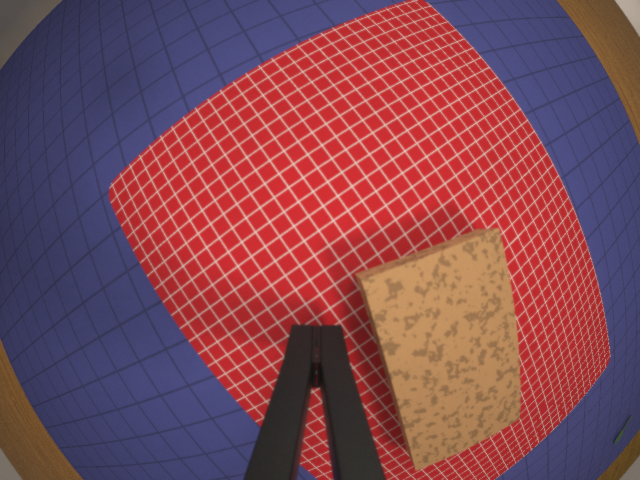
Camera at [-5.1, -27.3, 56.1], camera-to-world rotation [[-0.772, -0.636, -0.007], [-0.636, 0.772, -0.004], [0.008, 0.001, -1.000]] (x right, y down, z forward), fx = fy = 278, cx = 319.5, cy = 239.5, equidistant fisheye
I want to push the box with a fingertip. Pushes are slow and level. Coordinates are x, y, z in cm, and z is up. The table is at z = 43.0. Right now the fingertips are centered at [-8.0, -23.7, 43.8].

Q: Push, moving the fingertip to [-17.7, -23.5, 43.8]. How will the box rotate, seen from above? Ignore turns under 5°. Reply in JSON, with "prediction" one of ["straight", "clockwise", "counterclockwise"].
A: {"prediction": "counterclockwise"}
